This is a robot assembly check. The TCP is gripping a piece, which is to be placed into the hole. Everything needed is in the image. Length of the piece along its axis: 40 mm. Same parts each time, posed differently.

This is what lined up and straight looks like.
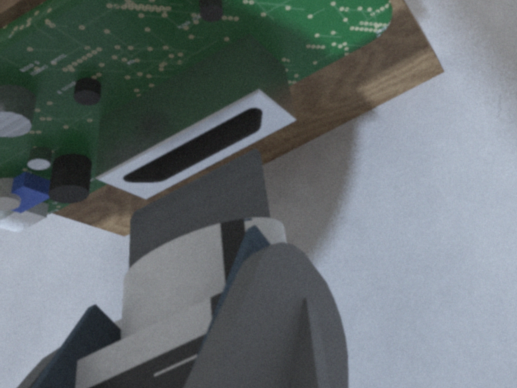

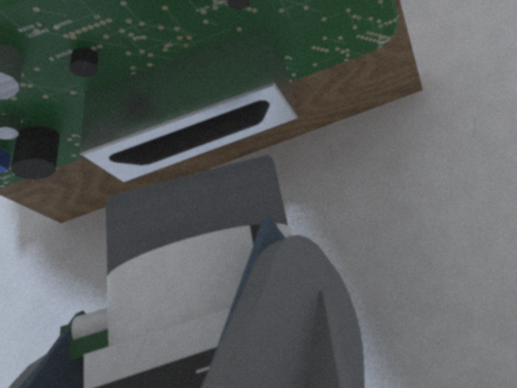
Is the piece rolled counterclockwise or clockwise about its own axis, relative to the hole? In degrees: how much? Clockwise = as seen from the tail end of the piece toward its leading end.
clockwise, 13 deg
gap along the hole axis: 9 mm

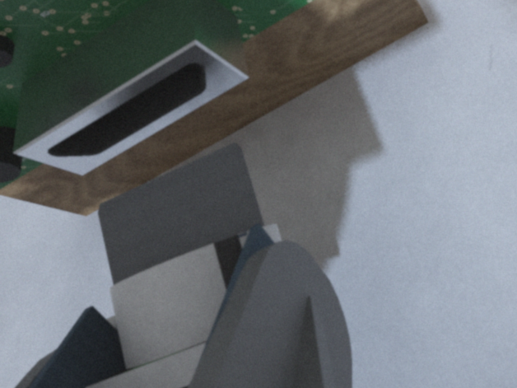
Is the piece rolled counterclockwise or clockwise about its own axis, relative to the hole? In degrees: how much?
clockwise, 2 deg
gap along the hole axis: 9 mm

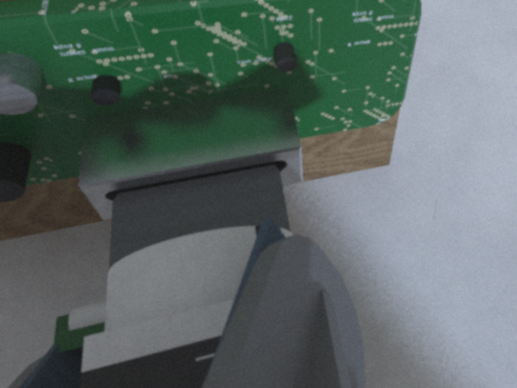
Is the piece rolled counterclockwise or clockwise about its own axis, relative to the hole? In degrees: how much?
0 deg
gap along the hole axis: 0 mm

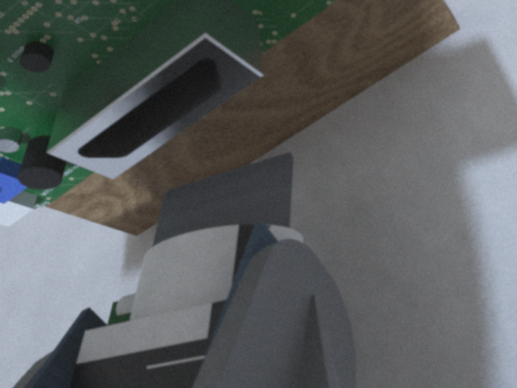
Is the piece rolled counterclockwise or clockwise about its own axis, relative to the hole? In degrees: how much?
clockwise, 8 deg
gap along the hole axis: 5 mm

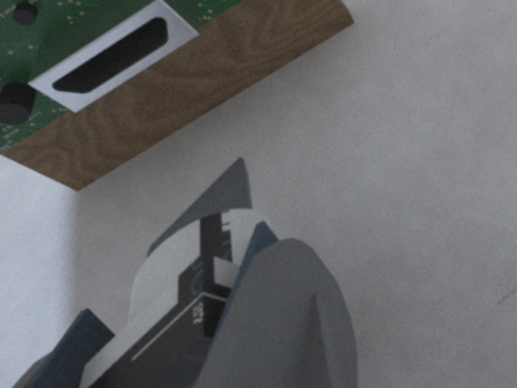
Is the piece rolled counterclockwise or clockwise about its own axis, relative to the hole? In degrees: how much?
counterclockwise, 13 deg
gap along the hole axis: 41 mm

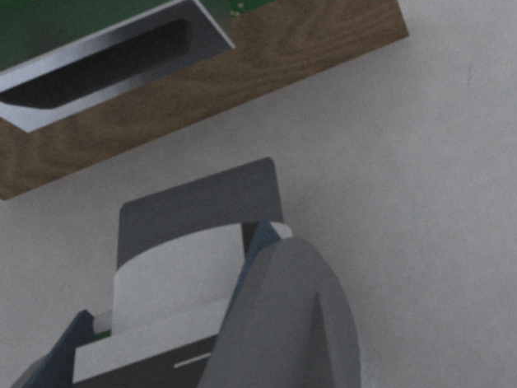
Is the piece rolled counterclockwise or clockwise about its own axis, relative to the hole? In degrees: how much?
clockwise, 7 deg
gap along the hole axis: 8 mm

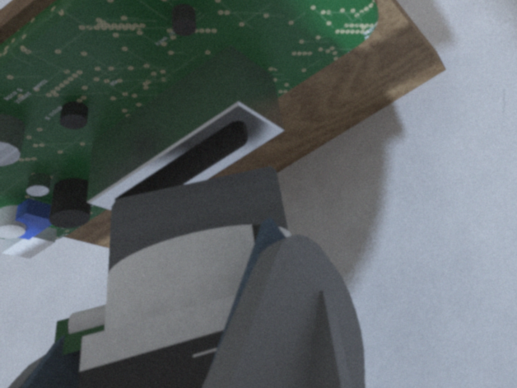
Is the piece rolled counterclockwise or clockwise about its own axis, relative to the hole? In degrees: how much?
clockwise, 34 deg
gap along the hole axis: 5 mm
